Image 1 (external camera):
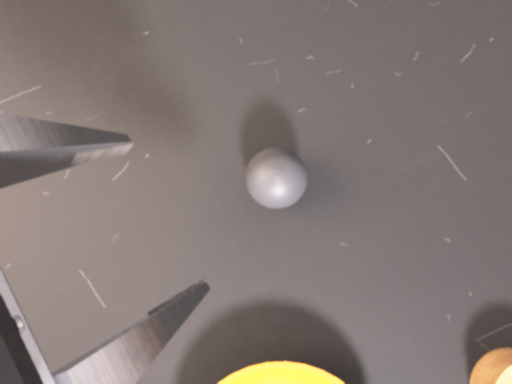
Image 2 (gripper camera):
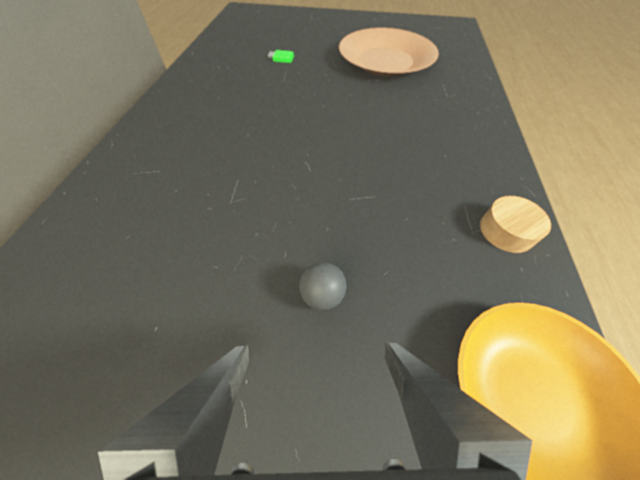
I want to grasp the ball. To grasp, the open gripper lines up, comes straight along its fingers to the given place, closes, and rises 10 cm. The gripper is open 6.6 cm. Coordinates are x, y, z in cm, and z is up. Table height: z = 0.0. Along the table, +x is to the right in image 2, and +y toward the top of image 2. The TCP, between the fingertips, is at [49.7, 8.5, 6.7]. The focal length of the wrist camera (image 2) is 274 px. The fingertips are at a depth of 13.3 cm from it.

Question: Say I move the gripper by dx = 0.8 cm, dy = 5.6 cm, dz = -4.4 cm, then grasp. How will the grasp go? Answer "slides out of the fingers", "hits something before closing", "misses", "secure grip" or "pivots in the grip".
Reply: secure grip

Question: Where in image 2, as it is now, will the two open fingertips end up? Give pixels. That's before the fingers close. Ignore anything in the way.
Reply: [283, 284] and [373, 282]

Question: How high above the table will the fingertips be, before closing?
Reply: 2.3 cm
